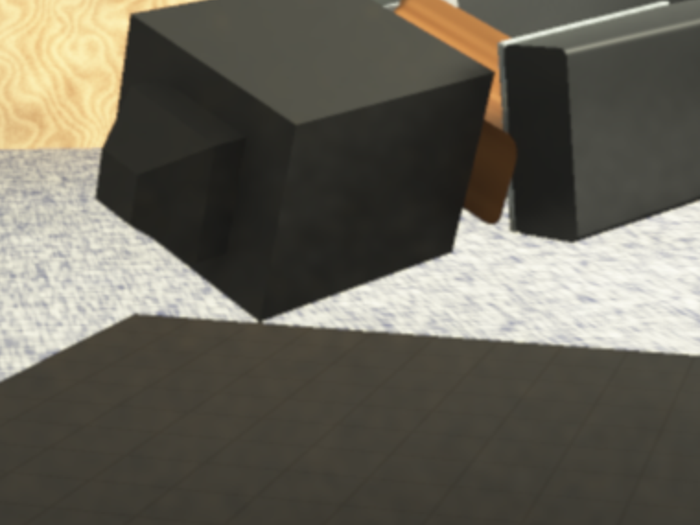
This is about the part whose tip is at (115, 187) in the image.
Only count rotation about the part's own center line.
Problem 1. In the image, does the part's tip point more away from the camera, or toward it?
Toward

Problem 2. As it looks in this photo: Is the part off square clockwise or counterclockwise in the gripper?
Clockwise
